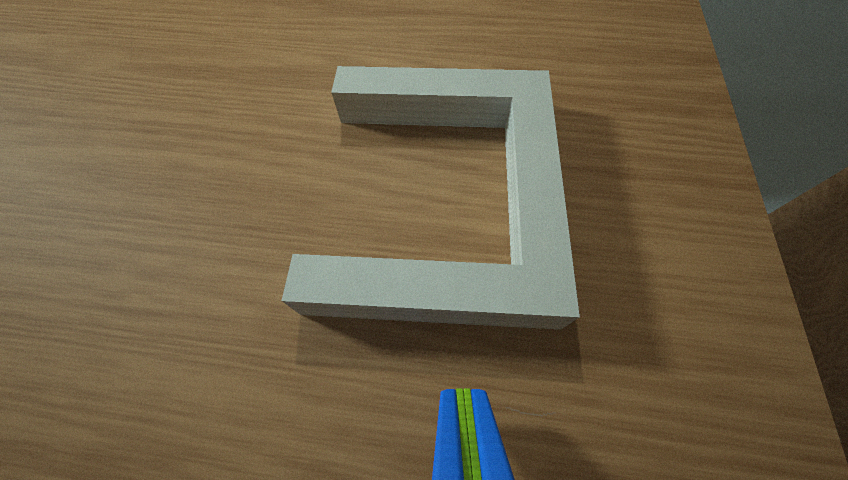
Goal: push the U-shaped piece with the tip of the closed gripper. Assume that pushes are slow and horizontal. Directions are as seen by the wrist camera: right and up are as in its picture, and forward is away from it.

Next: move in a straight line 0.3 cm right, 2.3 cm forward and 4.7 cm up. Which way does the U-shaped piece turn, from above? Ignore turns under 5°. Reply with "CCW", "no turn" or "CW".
no turn

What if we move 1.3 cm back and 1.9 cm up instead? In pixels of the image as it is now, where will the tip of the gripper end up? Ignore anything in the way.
(466, 353)

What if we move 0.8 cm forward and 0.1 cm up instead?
(460, 384)

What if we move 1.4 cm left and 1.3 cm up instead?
(421, 359)
